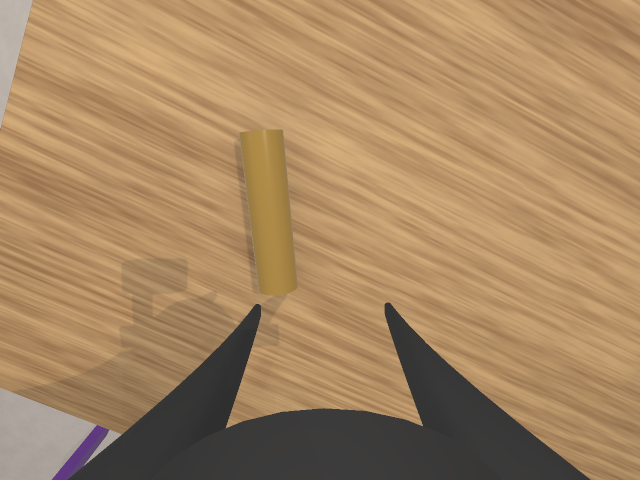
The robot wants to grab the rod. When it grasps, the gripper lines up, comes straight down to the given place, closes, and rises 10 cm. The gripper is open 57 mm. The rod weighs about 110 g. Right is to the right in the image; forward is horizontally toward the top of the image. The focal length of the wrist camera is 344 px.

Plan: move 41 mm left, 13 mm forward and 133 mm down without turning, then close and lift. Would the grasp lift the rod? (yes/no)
yes

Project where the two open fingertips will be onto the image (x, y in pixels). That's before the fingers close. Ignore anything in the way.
[238, 225] and [307, 224]
